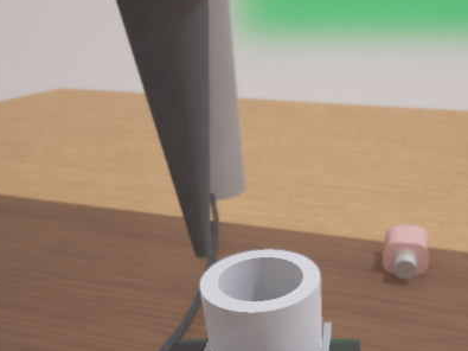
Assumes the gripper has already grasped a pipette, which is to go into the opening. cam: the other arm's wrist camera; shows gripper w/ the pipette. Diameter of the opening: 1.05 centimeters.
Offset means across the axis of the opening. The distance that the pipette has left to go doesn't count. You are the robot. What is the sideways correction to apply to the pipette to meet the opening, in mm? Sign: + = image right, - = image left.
+6 mm

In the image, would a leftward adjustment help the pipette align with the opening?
No

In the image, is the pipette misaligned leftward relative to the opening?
Yes

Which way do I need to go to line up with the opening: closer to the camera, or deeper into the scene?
Deeper into the scene.
